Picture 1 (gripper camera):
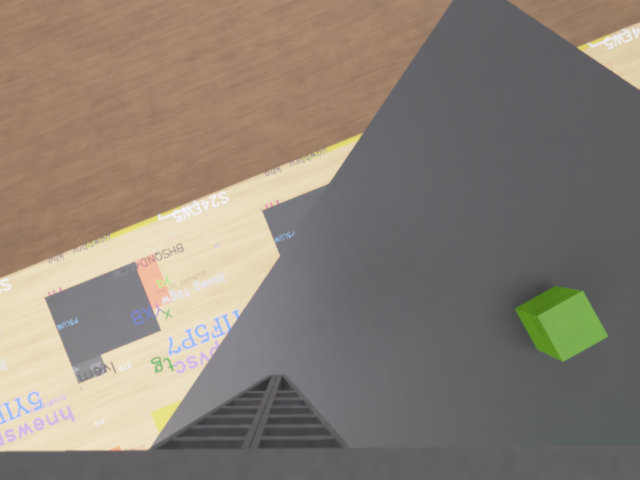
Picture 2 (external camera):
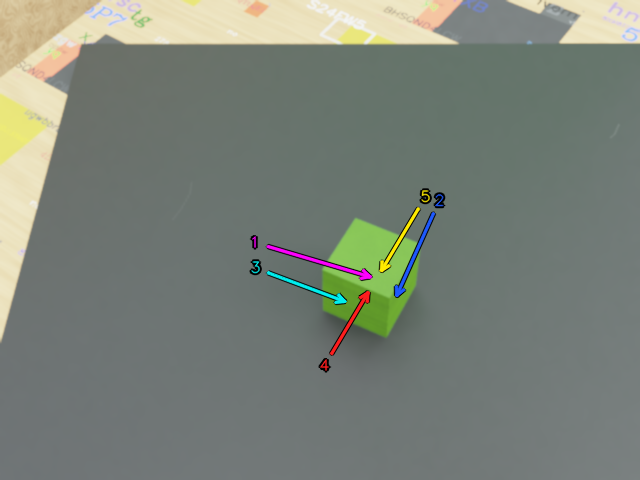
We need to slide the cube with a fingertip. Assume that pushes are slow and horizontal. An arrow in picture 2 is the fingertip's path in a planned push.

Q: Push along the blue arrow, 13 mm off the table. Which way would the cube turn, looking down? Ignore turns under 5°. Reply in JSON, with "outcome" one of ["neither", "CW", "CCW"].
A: {"outcome": "CW"}
